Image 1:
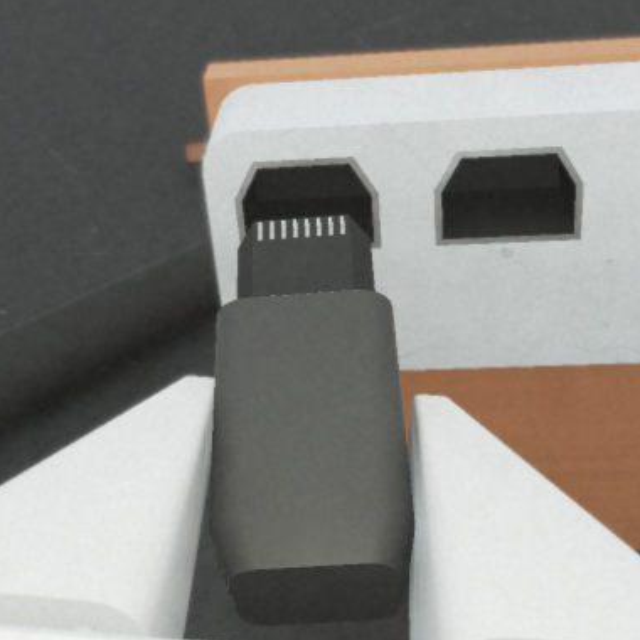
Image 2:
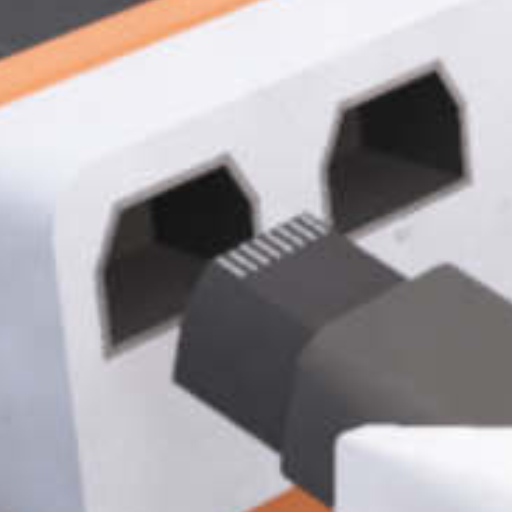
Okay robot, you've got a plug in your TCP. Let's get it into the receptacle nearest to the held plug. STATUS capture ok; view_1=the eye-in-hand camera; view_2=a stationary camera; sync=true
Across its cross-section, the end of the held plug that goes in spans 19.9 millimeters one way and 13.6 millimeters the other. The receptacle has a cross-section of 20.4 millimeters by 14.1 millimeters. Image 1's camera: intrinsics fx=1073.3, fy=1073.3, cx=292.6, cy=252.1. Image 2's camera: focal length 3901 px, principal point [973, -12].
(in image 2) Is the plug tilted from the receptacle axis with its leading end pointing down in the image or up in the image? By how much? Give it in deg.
up, 13 degrees

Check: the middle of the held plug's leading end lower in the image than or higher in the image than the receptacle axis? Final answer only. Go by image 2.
lower

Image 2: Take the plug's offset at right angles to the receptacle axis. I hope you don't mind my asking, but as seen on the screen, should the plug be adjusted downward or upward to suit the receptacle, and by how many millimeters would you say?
Upward, 2 mm

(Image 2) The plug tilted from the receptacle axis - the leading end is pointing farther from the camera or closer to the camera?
closer

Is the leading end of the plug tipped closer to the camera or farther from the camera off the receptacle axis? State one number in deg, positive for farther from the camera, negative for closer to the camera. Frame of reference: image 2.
-13

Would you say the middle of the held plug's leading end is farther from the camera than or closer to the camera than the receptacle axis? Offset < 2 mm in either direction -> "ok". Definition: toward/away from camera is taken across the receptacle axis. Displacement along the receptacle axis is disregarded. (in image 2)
ok

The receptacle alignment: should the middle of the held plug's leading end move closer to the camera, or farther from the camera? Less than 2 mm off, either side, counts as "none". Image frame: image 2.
none
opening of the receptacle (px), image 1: [306, 206]
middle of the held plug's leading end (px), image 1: [304, 248]
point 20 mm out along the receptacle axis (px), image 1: [299, 273]
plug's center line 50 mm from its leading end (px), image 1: [315, 559]
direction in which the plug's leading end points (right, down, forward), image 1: [-0.02, -0.74, 0.67]
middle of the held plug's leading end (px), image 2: [247, 289]
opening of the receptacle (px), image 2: [179, 249]
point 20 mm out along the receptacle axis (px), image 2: [316, 295]
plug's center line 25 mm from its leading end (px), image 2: [431, 411]
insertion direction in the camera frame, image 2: [-0.80, -0.19, 0.57]
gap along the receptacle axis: 10 mm
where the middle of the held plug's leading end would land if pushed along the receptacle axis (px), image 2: [181, 266]
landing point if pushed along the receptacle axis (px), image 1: [308, 217]

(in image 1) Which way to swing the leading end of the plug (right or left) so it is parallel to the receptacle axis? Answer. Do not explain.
right

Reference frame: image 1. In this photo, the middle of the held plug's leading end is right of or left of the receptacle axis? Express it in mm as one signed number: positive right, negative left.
0
